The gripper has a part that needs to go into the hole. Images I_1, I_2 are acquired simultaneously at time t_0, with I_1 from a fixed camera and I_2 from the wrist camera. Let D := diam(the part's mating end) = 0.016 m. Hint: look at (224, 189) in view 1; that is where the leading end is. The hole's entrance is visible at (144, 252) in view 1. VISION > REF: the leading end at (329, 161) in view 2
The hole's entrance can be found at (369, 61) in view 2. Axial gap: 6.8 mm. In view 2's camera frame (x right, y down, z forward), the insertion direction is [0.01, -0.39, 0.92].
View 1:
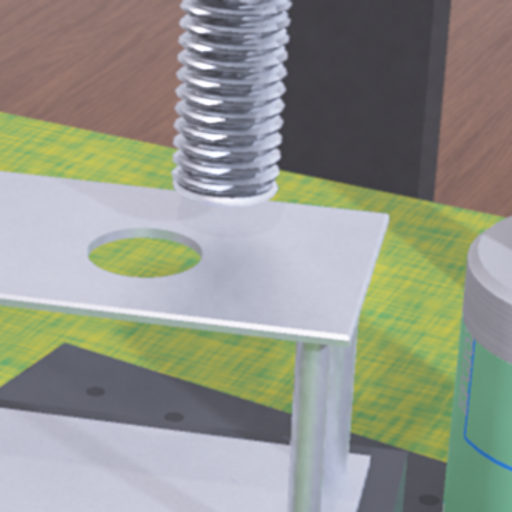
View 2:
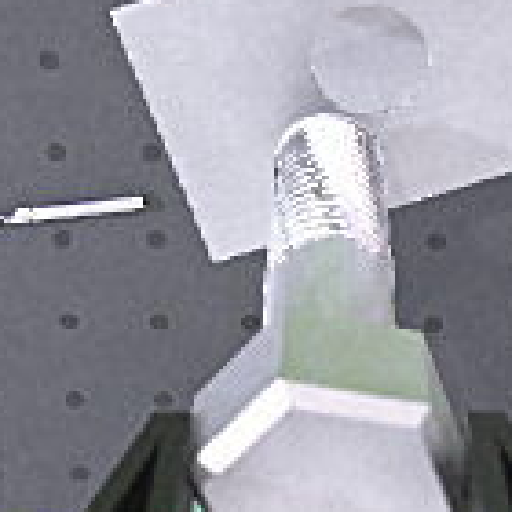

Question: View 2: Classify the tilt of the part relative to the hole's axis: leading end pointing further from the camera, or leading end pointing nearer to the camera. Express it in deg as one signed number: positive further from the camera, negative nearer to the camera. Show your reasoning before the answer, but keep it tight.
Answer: If it were straight, the part would be seen about 22° from end-on
It's seen about 26° from end-on
Its rear end leans 26 - 22 = 4° further from the camera, so its leading end points nearer to the camera
Final answer: -4
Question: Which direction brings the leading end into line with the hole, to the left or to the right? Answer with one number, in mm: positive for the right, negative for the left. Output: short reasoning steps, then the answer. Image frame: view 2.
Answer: Leading end at (329, 161), hole at (369, 61)
Gap along the axis ≈ 6.8 mm
Pushed straight in, it lands at (329, 143)
Its miss has a component of 41.5 px to the left
Scale that way ≈ 6.81 px/mm
Offset = 41.5 / 6.81 = 6.1 mm
Final answer: 6.1
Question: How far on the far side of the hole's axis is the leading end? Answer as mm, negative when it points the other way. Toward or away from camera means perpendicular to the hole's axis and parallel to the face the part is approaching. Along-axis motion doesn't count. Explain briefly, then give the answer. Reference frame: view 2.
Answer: View 2: leading end at (329, 161), hole at (369, 61)
View 1: leading end at (224, 189), hole at (144, 252)
Let g be the gap along the axis, d the offset away from view 2's camera, and s the offset to the right in view 2
s ≈ -6.1 mm
In view 2 it looks 13.9 mm out along the axis: 0.32 g + 0.95 d + 0.04 s = 13.9
In view 1 it looks 9.5 mm out along the axis: 0.9 g + 0.37 d + 0.22 s = 9.5
Solving: g = 6.9 mm, d = 12.6 mm
Final answer: 12.6
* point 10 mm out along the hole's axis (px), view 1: (145, 189)
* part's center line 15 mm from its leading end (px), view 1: (230, 92)
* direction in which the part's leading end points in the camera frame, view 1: [-0.05, 0.90, 0.42]
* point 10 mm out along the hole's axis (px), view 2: (371, 84)
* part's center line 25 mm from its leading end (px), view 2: (329, 246)
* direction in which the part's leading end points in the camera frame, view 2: [0.00, -0.45, 0.89]
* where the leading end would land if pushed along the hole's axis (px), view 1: (222, 231)
